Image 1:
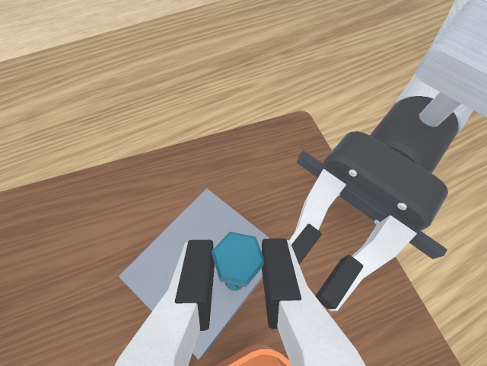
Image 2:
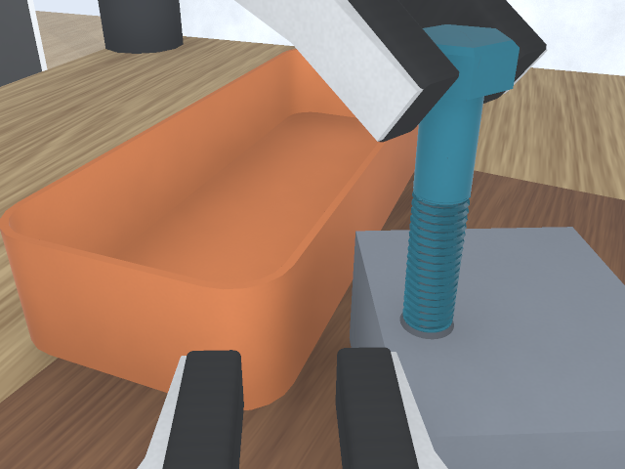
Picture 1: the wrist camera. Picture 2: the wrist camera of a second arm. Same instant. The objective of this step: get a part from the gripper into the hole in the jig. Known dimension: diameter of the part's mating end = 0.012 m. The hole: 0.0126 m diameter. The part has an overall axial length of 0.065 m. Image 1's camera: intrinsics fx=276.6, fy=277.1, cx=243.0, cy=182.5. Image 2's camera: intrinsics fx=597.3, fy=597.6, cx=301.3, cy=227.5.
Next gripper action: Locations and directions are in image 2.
It's lined up and straight, so guide it straight in.
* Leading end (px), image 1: (234, 279)
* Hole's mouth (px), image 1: (235, 279)
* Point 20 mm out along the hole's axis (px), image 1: (234, 274)
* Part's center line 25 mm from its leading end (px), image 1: (235, 272)
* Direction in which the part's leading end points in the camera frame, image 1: [-0.05, 0.45, 0.89]
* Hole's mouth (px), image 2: (426, 321)
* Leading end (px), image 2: (427, 317)
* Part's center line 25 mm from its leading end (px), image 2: (437, 225)
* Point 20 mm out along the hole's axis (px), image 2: (436, 249)
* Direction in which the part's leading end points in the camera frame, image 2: [0.02, 0.86, 0.50]
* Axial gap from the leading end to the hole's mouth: 1.2 mm
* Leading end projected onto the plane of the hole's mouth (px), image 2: (426, 321)
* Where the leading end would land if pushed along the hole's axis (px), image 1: (234, 279)
